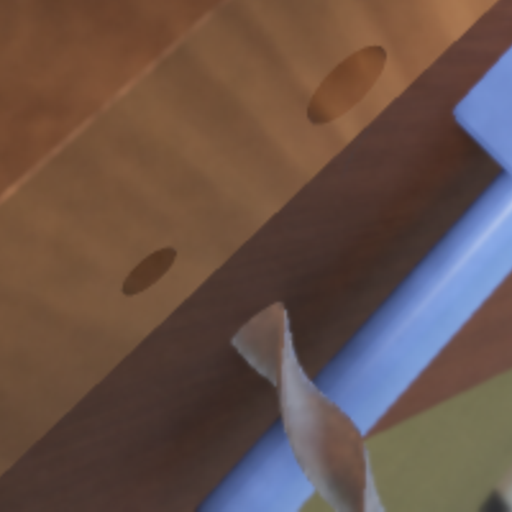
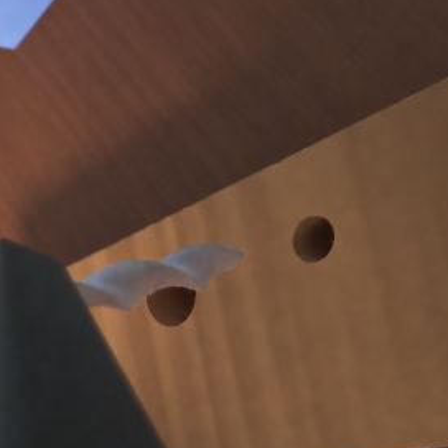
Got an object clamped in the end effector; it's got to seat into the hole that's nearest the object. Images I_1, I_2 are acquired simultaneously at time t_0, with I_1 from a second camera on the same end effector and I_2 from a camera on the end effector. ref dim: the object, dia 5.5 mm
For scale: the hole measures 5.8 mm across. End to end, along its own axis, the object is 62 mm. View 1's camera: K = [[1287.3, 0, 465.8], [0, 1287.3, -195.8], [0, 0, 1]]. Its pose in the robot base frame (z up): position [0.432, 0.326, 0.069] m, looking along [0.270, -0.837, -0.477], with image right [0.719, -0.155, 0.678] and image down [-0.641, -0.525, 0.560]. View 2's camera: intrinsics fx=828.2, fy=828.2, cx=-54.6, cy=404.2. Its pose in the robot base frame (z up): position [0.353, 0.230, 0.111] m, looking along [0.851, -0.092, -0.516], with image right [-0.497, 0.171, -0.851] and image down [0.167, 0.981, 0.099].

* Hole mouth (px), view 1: [149, 271]
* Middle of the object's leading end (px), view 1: [257, 322]
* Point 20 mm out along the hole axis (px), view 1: [281, 443]
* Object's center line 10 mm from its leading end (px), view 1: [311, 417]
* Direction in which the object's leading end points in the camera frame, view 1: [-0.56, -0.53, 0.64]
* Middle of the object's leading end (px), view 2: [224, 261]
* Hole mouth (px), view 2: [312, 239]
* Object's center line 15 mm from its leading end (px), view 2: [152, 279]
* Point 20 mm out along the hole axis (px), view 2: [202, 238]
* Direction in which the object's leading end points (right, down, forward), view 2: [0.75, -0.25, 0.62]
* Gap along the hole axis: 11.3 mm
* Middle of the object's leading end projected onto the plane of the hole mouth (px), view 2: [283, 260]
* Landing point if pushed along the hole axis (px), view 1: [184, 231]

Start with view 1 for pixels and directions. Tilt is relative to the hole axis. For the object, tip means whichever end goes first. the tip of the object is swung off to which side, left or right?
right

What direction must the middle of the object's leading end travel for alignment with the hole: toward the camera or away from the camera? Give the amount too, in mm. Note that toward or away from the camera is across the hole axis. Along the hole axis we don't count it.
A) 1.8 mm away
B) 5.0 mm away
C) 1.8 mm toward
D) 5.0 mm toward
A

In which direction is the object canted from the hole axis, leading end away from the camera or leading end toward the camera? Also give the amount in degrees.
Away, 9.1°

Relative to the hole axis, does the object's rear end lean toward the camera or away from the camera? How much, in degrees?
Toward, 9.1°

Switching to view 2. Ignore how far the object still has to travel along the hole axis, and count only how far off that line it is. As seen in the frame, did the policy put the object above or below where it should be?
Below
